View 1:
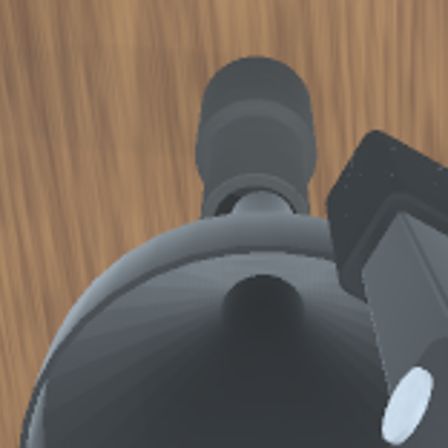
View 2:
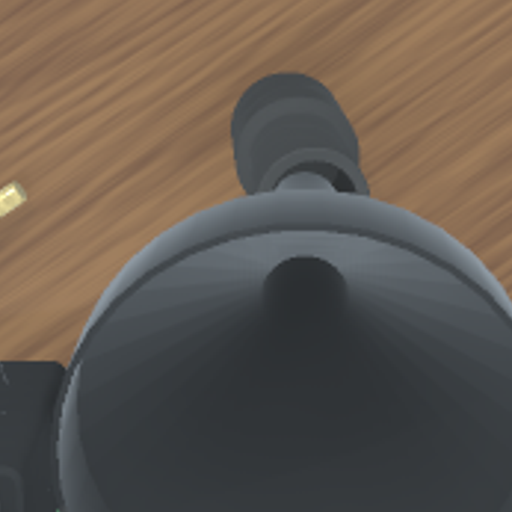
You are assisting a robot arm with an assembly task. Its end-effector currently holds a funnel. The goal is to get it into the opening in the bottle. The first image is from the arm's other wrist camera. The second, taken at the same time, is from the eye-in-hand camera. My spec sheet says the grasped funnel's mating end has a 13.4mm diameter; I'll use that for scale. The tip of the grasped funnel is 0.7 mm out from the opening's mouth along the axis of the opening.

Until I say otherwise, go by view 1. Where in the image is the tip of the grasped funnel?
(262, 221)
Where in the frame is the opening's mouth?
(255, 225)
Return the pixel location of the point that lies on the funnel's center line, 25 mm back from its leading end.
(262, 278)
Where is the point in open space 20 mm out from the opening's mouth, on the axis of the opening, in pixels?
(254, 282)
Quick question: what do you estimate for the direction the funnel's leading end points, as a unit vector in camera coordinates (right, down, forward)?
[0.00, -0.23, 0.97]
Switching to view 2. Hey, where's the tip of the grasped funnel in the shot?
(304, 203)
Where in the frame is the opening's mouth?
(313, 204)
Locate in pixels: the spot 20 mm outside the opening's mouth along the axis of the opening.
(326, 241)
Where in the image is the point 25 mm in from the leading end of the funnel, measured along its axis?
(304, 260)
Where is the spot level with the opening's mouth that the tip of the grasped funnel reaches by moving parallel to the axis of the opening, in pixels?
(304, 201)
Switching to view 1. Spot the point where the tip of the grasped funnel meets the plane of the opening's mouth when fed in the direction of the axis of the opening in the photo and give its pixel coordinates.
(262, 219)
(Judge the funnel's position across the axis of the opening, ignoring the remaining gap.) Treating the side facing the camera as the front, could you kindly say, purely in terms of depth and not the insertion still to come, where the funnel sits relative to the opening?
In front of it
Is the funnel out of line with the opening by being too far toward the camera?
Yes
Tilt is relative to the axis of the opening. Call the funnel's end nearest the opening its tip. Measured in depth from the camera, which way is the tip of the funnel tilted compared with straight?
Away from the camera
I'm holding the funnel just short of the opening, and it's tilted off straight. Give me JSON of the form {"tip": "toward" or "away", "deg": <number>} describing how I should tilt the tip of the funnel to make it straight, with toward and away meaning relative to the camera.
{"tip": "toward", "deg": 6}
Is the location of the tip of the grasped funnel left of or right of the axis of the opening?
Right
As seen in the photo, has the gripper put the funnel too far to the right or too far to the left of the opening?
It has put it too far to the right.
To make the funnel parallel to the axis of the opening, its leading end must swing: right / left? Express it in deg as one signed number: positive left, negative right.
0
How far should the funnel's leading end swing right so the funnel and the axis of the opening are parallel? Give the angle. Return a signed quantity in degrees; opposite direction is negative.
0
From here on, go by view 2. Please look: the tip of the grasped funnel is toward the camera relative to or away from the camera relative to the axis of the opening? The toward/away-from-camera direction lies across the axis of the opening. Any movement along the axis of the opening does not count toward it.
Toward
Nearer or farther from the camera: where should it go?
farther
